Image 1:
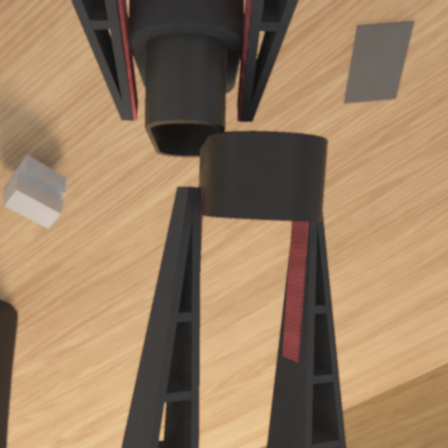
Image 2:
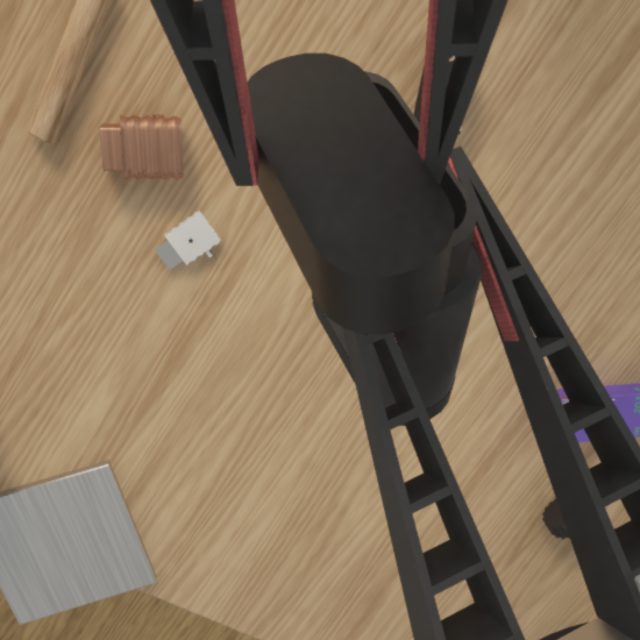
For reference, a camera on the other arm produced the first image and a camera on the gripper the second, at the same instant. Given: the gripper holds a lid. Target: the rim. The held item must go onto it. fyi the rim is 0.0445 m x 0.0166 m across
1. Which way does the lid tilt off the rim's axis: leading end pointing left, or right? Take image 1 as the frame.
Right
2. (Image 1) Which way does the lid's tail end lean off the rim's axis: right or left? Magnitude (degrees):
2° left
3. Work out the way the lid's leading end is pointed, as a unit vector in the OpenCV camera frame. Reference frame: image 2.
[0.02, 0.47, 0.88]
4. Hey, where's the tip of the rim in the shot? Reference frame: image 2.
(392,156)
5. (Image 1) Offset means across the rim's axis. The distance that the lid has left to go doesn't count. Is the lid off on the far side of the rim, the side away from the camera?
No
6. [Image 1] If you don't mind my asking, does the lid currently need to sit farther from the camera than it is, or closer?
farther
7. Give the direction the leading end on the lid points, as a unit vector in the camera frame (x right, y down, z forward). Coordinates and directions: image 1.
[0.04, -0.99, -0.16]
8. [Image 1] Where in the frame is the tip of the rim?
(186,142)
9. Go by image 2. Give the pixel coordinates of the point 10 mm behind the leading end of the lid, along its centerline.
(343,178)
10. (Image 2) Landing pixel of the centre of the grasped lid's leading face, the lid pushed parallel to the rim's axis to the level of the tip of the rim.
(344,228)
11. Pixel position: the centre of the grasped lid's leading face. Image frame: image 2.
(344,220)
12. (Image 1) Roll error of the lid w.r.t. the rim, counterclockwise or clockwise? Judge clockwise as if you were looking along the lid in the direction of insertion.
Clockwise
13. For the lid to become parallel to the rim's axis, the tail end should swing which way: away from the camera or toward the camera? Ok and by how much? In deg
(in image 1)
5° toward
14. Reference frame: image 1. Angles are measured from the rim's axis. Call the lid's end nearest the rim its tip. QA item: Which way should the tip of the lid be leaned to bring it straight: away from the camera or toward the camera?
The tip should be leaned 5° away from the camera.
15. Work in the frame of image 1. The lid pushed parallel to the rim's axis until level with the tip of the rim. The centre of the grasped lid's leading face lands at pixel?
(256,133)
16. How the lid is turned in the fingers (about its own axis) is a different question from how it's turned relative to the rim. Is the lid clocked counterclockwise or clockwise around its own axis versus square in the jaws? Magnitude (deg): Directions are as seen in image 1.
23° counterclockwise
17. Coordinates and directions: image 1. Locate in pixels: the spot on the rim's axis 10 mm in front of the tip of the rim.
(186,185)
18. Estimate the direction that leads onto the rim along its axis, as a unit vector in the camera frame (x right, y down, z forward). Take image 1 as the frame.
[0.01, -1.00, -0.08]
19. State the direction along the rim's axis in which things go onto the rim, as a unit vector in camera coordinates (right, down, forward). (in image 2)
[0.01, 0.39, 0.92]
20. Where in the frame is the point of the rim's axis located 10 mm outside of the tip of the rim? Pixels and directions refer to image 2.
(395,117)
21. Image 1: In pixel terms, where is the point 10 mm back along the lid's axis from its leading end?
(253,192)
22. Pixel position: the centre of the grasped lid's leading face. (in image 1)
(256,144)
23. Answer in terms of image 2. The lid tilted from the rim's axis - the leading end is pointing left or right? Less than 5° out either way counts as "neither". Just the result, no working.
neither
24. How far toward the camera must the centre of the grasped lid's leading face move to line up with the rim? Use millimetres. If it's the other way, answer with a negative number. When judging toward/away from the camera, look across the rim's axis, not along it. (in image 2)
-16
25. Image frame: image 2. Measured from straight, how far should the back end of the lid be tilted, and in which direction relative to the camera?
5°, toward the camera
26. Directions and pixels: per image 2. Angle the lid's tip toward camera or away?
away
